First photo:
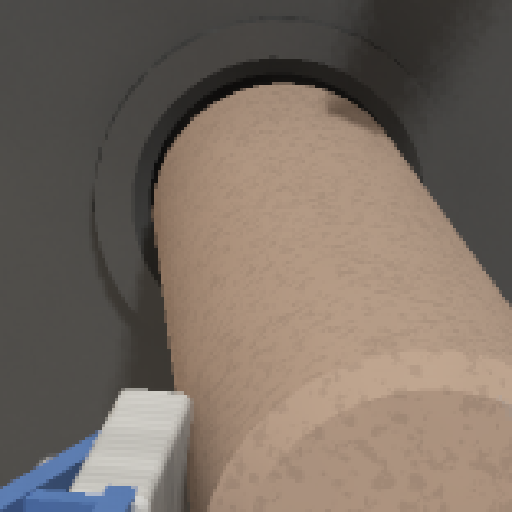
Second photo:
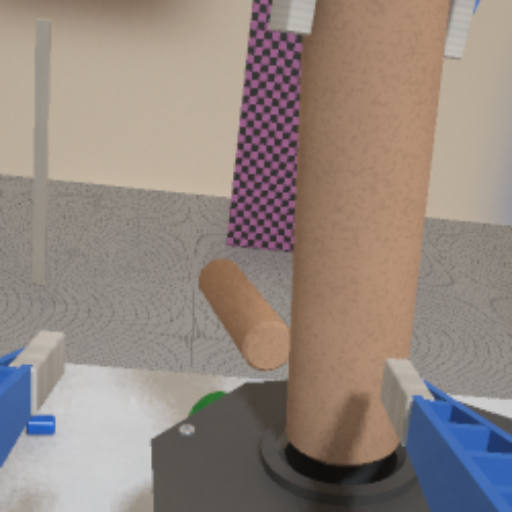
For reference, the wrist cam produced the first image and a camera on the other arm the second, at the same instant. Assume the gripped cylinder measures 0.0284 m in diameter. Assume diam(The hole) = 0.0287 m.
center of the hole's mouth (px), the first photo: (279, 204)
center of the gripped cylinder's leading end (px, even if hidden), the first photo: (282, 208)
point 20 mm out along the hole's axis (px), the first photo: (295, 243)
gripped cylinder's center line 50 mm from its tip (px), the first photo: (326, 321)
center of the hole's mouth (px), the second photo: (341, 448)
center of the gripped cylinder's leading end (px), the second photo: (341, 439)
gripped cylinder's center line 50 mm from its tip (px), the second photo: (356, 250)
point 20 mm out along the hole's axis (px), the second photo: (346, 378)
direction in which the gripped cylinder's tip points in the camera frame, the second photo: [-0.01, 0.89, 0.45]
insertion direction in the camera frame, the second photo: [0.00, 0.89, 0.45]
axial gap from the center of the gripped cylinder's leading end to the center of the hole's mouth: 3 mm
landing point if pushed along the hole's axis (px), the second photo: (341, 448)
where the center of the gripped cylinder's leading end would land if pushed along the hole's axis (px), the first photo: (280, 203)

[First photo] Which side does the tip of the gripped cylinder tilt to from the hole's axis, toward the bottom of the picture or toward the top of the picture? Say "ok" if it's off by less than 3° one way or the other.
ok

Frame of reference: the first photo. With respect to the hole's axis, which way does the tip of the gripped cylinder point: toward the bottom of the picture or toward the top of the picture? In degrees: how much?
0°

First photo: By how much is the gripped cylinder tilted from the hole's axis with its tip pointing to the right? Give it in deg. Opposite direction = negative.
0

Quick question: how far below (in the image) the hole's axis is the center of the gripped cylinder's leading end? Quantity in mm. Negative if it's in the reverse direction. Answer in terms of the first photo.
0
